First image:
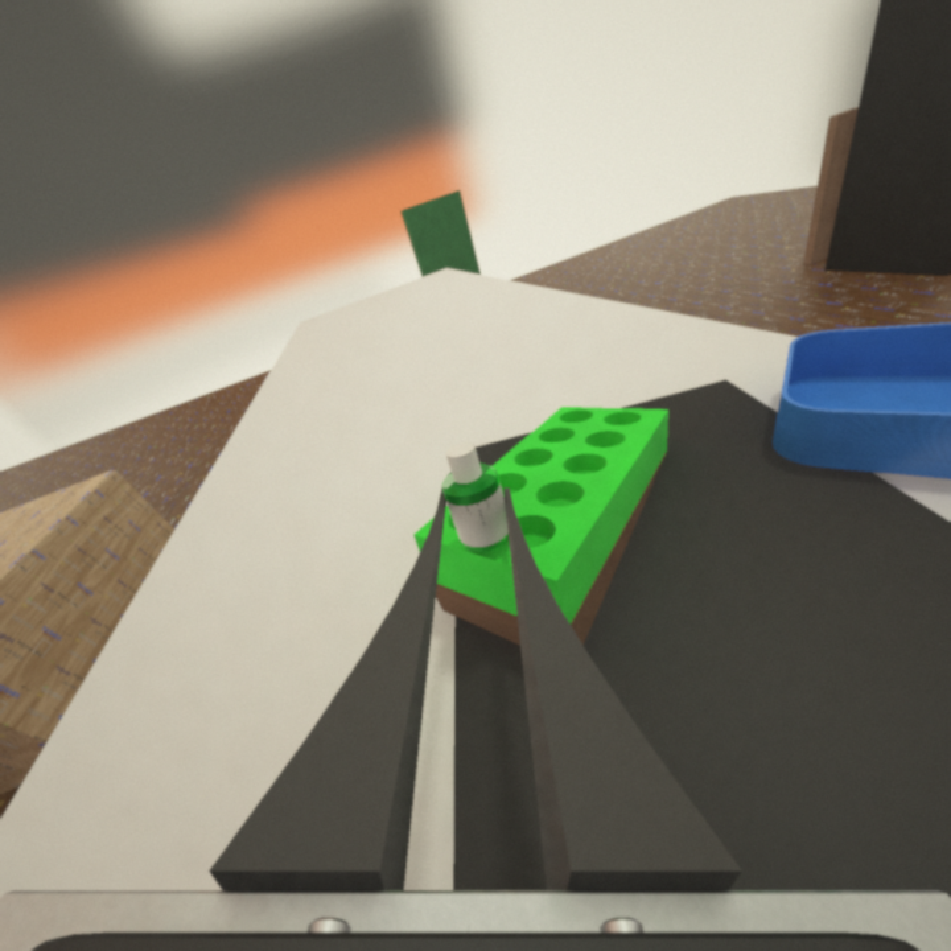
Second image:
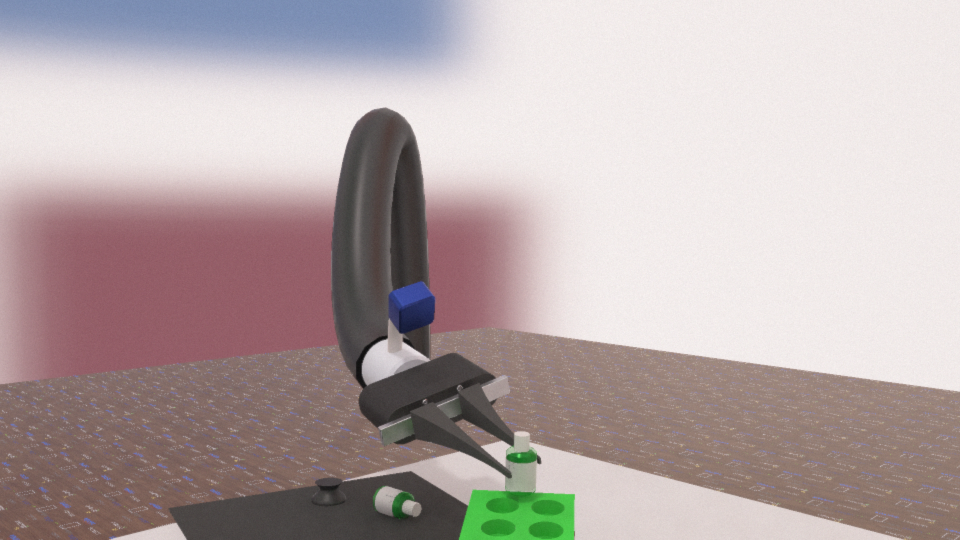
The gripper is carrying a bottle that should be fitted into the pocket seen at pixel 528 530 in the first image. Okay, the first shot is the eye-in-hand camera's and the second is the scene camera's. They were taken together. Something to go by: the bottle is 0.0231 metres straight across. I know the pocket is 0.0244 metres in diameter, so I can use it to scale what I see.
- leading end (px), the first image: [487, 537]
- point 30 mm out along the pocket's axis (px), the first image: [519, 473]
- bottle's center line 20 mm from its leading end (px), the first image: [475, 500]
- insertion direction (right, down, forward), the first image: [0.20, 0.86, 0.46]
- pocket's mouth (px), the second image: [502, 505]
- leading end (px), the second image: [520, 491]
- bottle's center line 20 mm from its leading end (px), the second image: [521, 465]
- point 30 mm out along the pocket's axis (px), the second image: [502, 467]
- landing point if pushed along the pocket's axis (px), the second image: [520, 496]
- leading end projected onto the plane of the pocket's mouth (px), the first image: [488, 544]
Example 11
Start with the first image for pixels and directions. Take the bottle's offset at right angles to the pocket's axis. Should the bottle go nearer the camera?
No
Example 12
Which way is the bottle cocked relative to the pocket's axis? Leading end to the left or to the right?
right
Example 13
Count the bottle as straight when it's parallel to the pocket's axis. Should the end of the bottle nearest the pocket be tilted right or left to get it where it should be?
left
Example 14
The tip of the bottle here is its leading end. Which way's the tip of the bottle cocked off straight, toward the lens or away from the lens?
Away
